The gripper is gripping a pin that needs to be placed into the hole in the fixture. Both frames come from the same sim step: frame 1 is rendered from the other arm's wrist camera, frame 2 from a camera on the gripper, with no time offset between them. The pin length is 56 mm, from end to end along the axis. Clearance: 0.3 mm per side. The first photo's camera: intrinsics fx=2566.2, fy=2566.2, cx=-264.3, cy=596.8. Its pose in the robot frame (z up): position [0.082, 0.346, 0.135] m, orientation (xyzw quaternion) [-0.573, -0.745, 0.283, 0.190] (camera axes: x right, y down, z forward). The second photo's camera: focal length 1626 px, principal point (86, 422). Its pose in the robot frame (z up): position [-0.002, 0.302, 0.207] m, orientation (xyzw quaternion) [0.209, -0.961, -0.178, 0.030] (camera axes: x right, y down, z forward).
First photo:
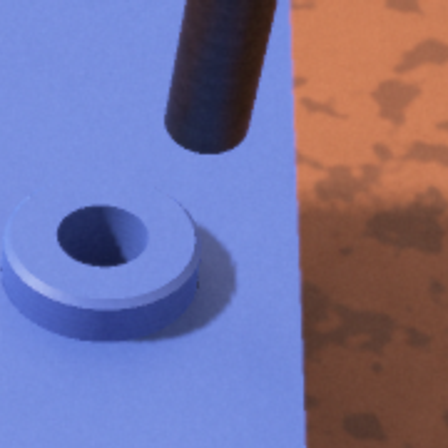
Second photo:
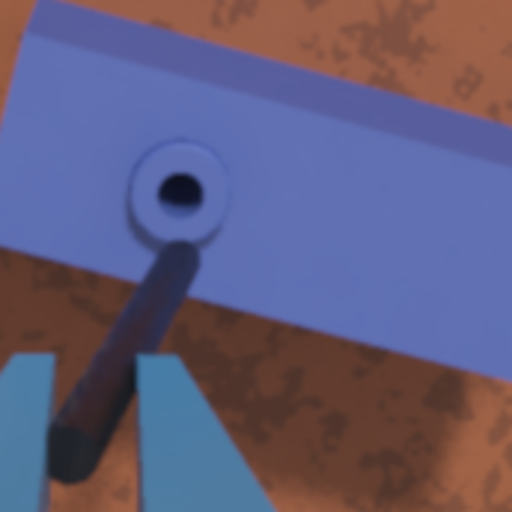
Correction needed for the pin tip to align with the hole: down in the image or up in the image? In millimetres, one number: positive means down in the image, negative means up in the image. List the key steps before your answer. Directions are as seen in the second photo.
Tip at (179, 260), hole at (180, 195)
Gap along the axis ≈ 7.4 mm
Pushed straight in, it lands at (177, 242)
Its miss has a component of 46.5 px down in the image
Scale that way ≈ 9.31 px/mm
Offset = 46.5 / 9.31 = 5.0 mm
So: -5.0
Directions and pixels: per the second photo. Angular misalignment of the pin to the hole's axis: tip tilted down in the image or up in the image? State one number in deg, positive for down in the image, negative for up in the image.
1
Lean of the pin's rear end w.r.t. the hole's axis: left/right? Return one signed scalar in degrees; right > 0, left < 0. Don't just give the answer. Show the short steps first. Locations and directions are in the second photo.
Tip at (179, 260)
50 mm back along its center line: (84, 427)
If it were straight, that would be at (205, 439)
The difference has a component of 121.2 px left
At about 13.71 px/mm, that's 121.2 / 13.71 = 8.8 mm
Its rear end leans asin(8.8 / 50) = 10° that way, so its tip points right
So: -10
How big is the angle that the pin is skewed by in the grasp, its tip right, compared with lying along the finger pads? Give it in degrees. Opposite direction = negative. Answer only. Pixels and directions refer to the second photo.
10
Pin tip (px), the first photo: (206, 121)
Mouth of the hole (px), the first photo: (102, 235)
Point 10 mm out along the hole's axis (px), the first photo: (116, 90)
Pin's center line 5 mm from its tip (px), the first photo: (219, 56)
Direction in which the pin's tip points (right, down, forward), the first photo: [0.03, 0.49, 0.87]
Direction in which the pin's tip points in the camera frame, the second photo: [0.19, -0.34, 0.92]
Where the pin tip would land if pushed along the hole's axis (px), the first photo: (193, 227)
